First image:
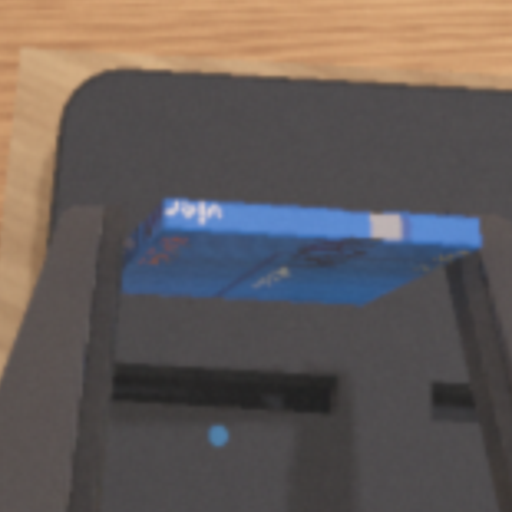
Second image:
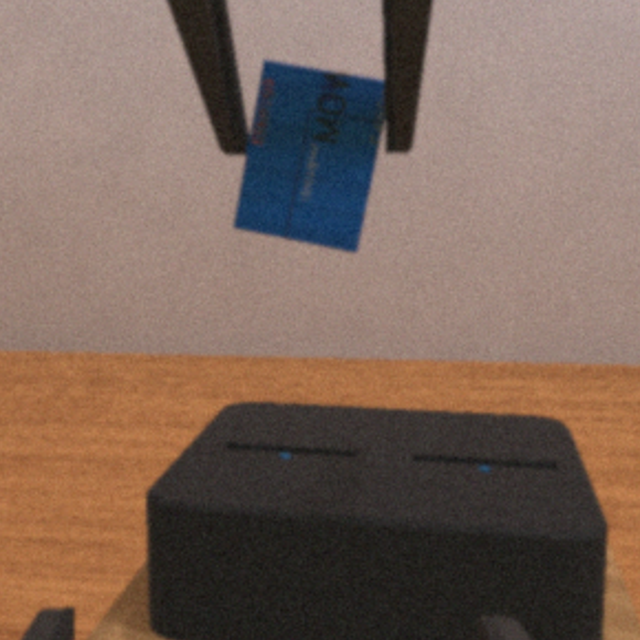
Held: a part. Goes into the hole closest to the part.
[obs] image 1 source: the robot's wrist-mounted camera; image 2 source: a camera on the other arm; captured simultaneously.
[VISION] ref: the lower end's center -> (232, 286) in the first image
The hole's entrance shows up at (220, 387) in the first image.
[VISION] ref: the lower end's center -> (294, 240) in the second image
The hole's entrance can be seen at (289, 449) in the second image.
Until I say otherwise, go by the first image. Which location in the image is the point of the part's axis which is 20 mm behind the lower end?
(285, 249)
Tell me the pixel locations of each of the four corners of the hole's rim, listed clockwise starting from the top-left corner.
(104, 361), (338, 375), (338, 414), (101, 400)
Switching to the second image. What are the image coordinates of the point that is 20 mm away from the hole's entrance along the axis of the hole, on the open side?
(289, 347)
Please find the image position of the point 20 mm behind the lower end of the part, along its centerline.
(315, 135)
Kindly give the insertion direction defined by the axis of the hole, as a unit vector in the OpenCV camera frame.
[0.01, 0.99, 0.14]
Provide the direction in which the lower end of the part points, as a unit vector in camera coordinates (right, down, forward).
[-0.18, 0.97, 0.19]
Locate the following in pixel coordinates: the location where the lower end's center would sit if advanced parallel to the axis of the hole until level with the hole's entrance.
(295, 443)
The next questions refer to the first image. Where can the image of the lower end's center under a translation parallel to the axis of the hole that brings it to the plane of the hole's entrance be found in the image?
(225, 344)
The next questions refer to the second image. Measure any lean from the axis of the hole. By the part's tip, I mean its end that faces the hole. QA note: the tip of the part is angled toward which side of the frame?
Left
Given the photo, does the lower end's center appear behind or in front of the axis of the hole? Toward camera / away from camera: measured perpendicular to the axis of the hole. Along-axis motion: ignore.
behind
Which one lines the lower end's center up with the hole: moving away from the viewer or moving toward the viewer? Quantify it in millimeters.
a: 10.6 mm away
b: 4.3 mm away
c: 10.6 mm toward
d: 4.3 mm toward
d
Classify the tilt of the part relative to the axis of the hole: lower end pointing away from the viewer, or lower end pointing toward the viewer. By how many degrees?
2° away
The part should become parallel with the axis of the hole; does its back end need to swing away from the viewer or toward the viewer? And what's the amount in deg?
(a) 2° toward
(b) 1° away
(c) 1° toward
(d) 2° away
d
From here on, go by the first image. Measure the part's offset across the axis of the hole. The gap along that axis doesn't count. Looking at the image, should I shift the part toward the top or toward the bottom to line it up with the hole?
Shift it toward the bottom of the image.
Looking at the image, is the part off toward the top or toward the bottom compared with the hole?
It's off toward the top of the image.
